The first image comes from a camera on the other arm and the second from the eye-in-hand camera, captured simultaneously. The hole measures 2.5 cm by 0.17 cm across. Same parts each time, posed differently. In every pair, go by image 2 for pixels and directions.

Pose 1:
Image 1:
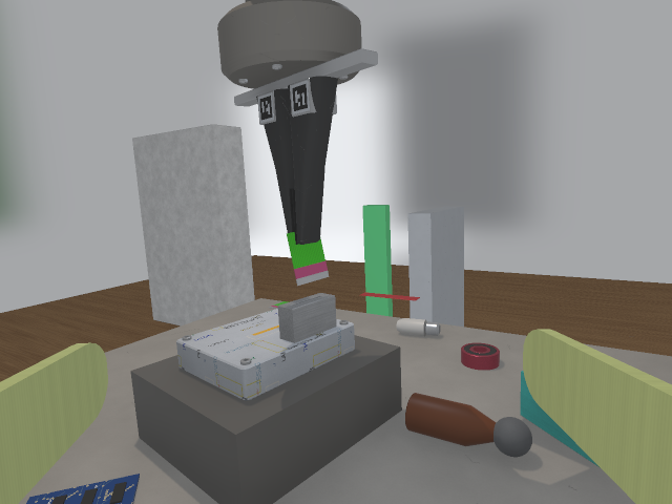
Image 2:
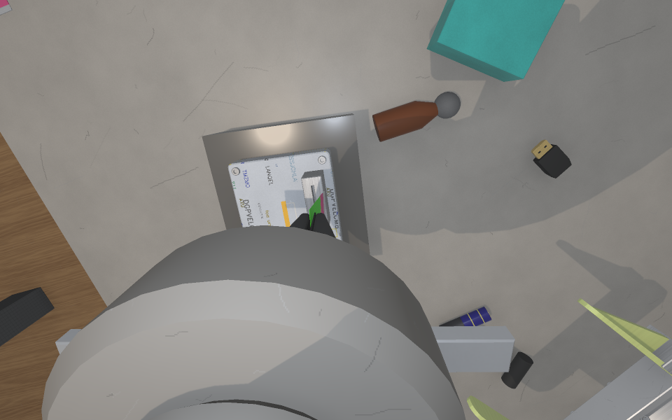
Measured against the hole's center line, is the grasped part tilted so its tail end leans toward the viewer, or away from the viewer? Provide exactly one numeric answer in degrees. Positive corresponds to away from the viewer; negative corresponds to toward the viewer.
+5
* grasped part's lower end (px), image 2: (325, 209)

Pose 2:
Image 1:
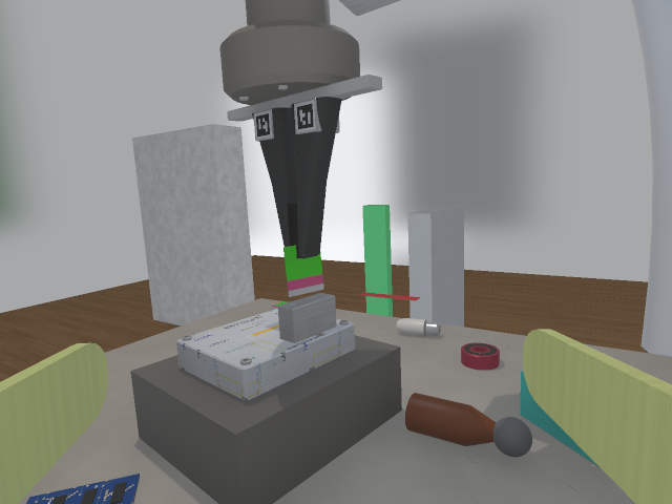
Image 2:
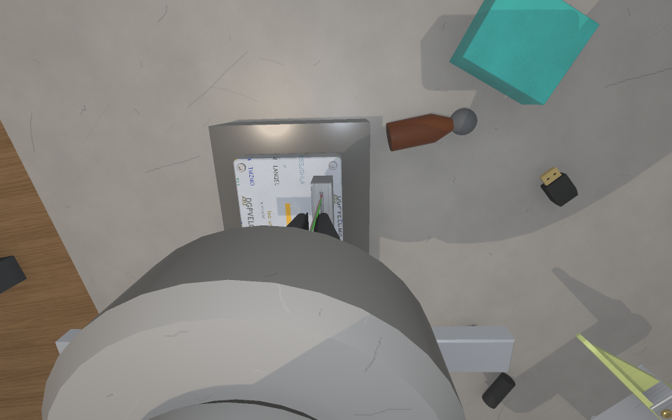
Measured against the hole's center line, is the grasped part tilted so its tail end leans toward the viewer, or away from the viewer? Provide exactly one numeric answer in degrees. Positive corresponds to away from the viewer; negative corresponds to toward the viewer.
+3
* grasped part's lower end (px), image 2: (316, 209)

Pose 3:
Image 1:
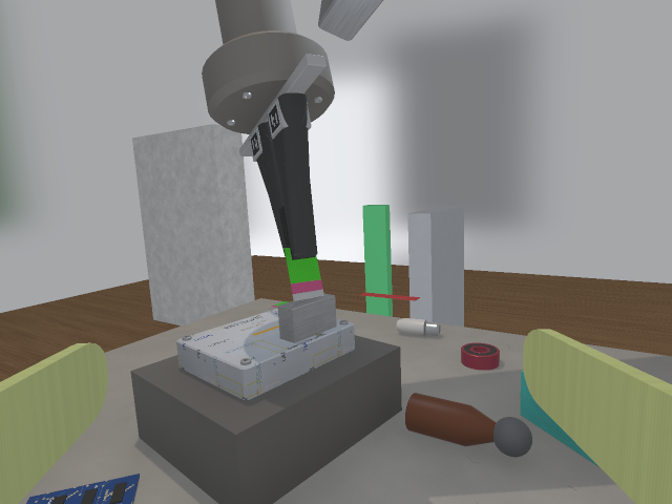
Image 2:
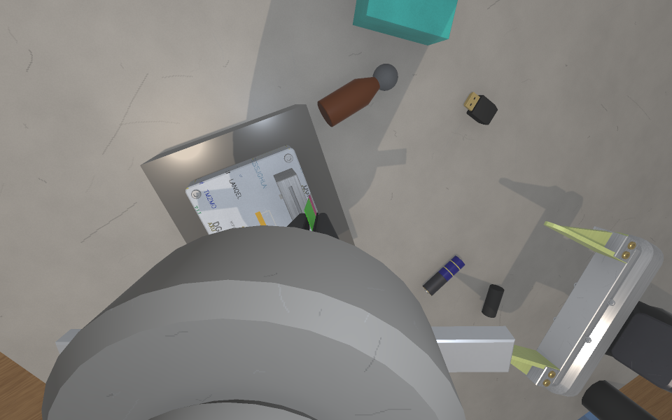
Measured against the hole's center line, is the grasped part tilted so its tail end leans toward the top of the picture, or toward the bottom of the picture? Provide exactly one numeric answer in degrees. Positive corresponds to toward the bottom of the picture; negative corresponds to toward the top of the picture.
0
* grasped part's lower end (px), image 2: (316, 211)
